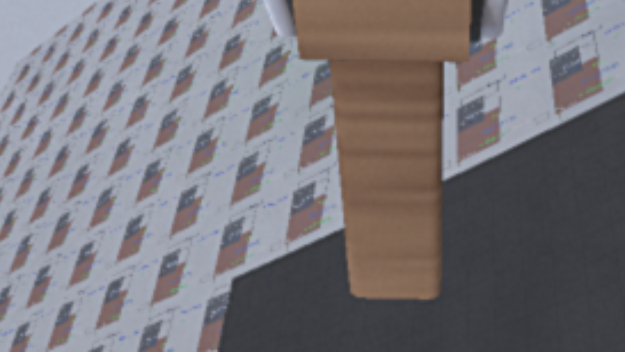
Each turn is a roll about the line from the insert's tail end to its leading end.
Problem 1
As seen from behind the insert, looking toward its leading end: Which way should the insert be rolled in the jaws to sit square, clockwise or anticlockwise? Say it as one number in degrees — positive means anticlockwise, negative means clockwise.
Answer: 0

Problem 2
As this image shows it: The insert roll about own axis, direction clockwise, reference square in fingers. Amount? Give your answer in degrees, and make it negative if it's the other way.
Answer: 0
